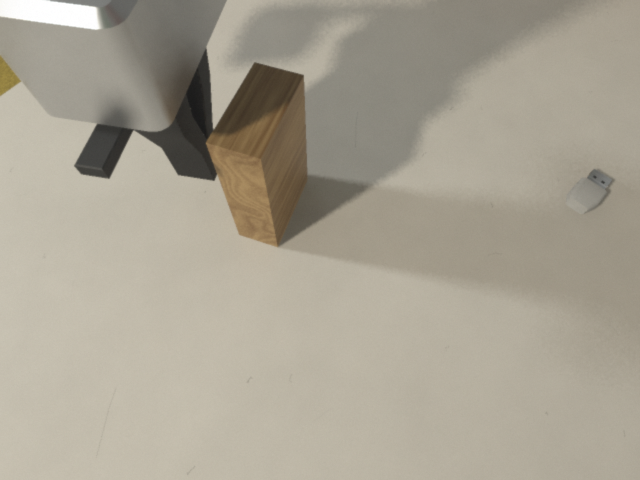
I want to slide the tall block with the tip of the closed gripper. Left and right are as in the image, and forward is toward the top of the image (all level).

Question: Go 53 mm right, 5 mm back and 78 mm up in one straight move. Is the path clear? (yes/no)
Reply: no
